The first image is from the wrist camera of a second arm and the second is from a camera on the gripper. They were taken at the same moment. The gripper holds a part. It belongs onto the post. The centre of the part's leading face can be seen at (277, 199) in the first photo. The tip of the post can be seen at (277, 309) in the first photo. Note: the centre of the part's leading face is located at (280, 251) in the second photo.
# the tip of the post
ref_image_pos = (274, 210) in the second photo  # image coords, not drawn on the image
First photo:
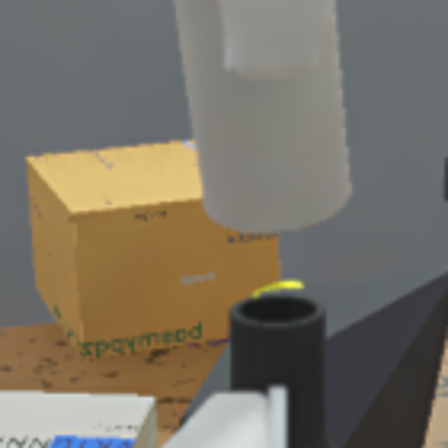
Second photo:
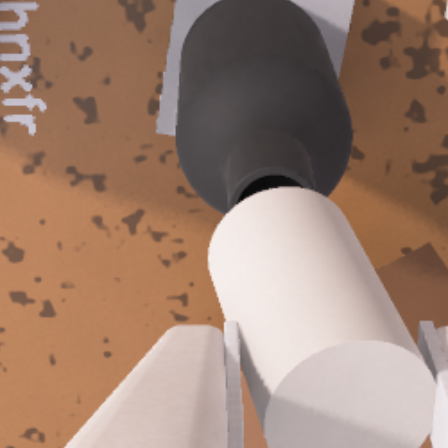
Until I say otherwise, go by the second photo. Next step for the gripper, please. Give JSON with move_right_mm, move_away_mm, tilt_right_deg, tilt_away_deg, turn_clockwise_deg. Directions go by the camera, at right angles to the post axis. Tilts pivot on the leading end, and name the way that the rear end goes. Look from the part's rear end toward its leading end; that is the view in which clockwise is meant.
{"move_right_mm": 0.0, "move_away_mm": 0.2, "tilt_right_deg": -8, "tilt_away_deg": -9, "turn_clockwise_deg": 0}

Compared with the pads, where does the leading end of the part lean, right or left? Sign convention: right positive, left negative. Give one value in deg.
-10
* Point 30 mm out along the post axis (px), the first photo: (272, 28)
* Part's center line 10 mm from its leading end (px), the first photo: (267, 111)
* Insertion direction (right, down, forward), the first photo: [0.02, 0.95, 0.31]
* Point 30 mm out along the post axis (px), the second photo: (290, 328)
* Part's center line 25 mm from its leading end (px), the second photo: (342, 393)
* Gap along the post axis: 12.2 mm
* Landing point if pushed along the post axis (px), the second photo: (274, 208)
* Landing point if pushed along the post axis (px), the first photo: (279, 309)
